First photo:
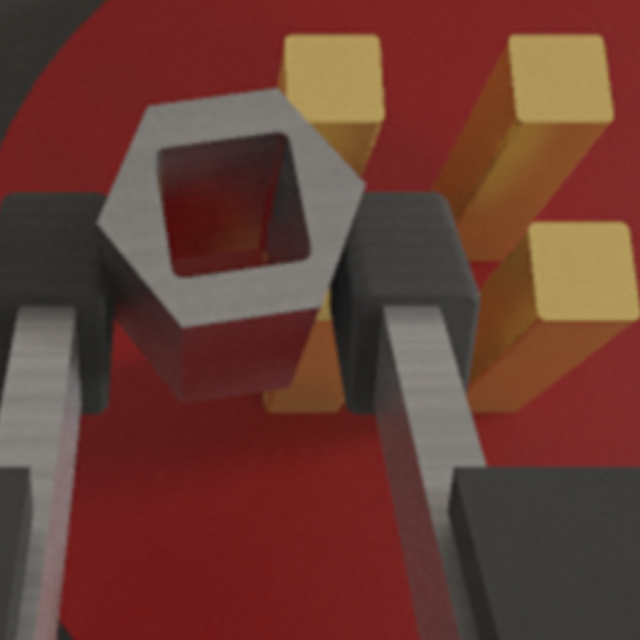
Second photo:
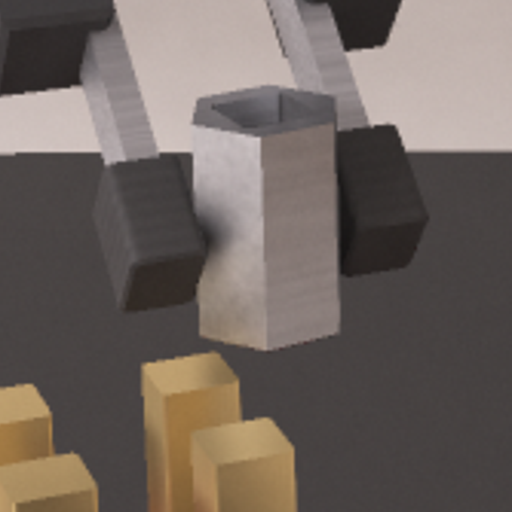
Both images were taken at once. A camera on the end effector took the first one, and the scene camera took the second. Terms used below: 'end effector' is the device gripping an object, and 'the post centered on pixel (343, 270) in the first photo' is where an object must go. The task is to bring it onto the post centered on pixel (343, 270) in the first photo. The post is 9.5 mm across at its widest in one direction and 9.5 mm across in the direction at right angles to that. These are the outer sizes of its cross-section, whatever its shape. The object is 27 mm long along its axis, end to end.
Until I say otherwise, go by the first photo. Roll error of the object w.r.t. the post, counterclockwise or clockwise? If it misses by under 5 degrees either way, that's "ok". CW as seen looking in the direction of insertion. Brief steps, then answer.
Across its bottom, its midline runs from [122, 320] to [318, 291]
Matched to the post, that would run from [121, 306] to [320, 306]
So it's rolled about 9° counterclockwise
So: Counterclockwise
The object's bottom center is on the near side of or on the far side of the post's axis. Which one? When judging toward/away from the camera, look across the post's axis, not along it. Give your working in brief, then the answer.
The first photo: bottom at [220, 306], post at [343, 270]
The second photo: bottom at [271, 320], post at [190, 373]
Let g be the gap along the axis, d the offset away from the first photo's camera, and s the offset to the right in the first photo
s ≈ -10.0 mm
In the first photo it looks -7.2 mm out along the axis: 0.31 g + 0.94 d + 0.13 s = -7.2
In the second photo it looks 5.8 mm out along the axis: 0.91 g - 0.41 d = 5.8
Solving: g = 3.1 mm, d = -7.3 mm
So: Near side
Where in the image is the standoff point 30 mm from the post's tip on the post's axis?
[392, 149]
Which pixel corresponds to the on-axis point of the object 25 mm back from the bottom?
[230, 214]
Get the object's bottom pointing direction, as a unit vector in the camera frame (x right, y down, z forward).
[0.00, 0.36, 0.93]
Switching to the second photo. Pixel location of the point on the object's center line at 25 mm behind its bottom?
[265, 128]
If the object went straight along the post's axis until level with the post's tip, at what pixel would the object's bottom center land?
[272, 343]
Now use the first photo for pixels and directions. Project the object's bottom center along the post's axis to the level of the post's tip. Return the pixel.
[220, 314]
